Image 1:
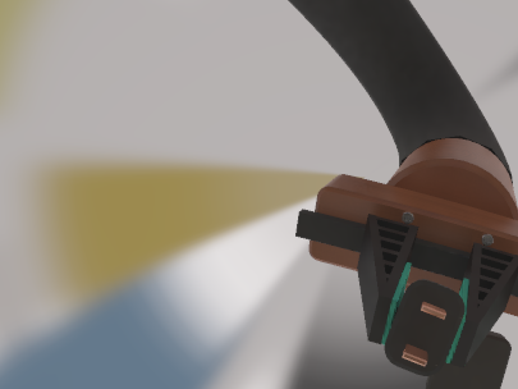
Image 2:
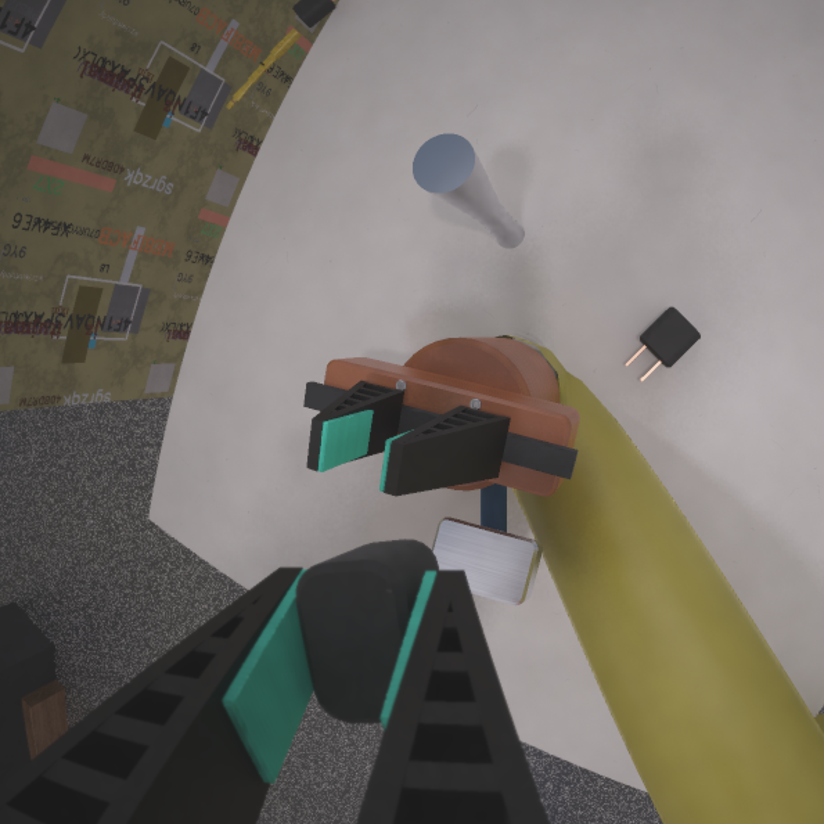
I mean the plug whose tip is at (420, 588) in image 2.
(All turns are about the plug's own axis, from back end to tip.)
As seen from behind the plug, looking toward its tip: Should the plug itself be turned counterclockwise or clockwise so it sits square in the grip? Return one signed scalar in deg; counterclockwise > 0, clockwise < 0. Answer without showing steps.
-5.9
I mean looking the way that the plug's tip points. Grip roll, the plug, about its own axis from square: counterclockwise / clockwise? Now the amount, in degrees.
counterclockwise, 5.9°
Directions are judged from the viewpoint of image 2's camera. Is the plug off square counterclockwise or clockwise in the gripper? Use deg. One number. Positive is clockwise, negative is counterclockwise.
-5.9
